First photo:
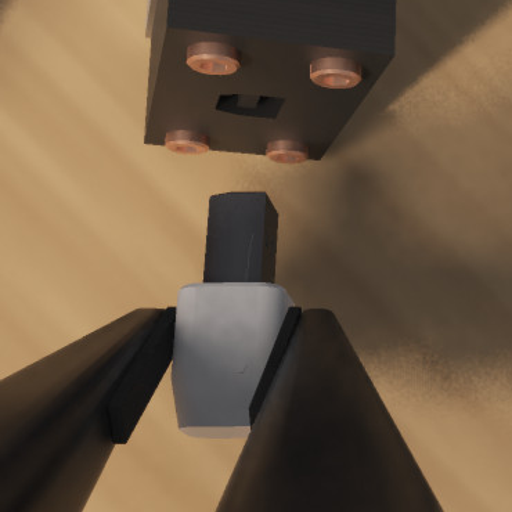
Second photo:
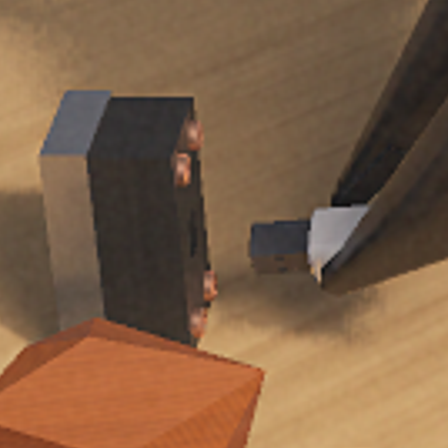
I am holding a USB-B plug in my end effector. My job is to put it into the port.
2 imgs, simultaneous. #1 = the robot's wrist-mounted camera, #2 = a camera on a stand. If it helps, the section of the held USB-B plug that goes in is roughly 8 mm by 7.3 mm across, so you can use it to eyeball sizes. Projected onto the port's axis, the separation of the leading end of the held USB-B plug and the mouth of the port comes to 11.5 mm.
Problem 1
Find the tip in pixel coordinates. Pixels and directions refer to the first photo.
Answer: (243, 202)
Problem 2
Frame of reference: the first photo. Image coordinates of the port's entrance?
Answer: (249, 105)
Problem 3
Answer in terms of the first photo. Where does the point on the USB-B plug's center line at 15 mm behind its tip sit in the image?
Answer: (236, 317)
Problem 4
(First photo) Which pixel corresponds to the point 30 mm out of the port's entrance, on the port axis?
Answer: (237, 343)
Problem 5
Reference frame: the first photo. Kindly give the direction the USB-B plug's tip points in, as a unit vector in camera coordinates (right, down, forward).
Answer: [0.00, -0.95, 0.32]
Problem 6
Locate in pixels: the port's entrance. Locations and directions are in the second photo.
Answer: (192, 233)
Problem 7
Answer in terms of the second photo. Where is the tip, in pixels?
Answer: (254, 251)
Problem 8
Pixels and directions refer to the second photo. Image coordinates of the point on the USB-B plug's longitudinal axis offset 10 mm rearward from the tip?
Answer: (305, 247)
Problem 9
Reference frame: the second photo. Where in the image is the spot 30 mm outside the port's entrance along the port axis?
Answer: (348, 234)
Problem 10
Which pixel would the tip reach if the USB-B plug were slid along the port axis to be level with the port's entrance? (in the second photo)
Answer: (195, 250)
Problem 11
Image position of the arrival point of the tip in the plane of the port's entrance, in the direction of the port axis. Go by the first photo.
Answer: (248, 115)
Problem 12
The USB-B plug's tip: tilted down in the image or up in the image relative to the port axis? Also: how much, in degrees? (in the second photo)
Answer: 4° down
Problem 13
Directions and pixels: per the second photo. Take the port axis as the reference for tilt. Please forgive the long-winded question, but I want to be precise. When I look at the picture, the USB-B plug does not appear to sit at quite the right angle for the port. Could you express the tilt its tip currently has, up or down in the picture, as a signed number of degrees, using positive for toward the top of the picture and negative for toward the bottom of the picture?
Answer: -4°
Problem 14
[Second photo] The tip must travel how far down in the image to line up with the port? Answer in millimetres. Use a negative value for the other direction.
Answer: -3.3
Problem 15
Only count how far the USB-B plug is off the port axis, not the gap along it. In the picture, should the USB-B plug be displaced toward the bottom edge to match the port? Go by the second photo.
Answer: No
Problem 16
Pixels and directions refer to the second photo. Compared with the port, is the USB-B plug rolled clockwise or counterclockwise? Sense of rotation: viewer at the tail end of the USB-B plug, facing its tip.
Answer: counterclockwise
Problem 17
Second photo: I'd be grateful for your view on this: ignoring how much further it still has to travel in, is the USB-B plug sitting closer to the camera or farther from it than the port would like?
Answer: farther
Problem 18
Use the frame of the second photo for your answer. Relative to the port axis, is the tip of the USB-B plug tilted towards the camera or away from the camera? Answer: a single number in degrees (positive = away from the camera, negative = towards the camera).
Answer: 4
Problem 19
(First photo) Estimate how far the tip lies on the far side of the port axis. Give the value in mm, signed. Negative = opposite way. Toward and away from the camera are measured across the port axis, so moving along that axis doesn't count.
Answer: 4.0
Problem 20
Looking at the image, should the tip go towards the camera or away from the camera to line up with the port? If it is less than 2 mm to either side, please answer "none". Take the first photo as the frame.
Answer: towards
